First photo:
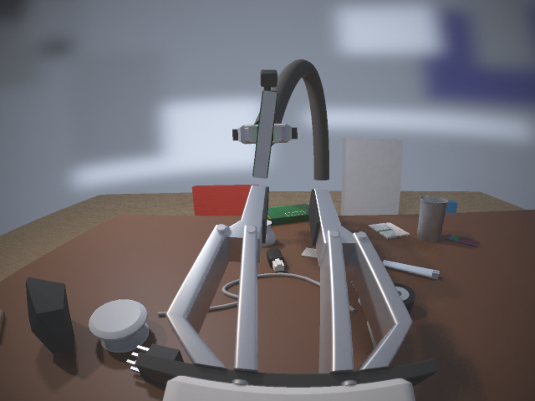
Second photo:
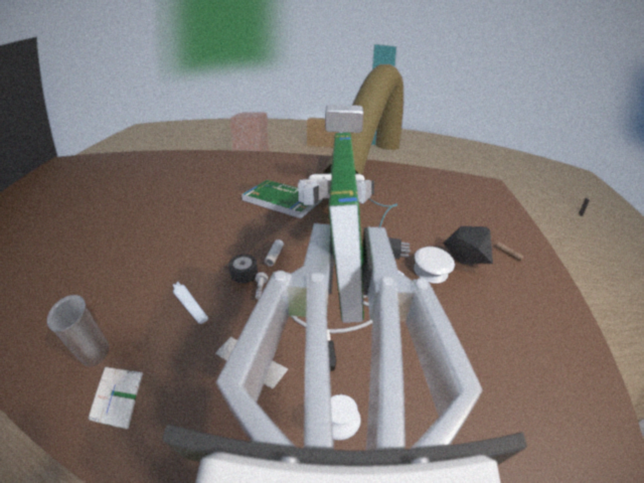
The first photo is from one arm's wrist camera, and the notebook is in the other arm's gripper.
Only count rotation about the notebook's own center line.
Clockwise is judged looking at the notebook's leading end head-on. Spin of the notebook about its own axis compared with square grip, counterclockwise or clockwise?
Clockwise

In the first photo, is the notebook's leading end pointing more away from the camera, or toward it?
Toward

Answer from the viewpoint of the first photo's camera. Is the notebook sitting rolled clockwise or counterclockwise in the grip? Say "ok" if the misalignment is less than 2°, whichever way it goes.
Clockwise

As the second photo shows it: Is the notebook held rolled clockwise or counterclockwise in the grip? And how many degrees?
8.5° counterclockwise
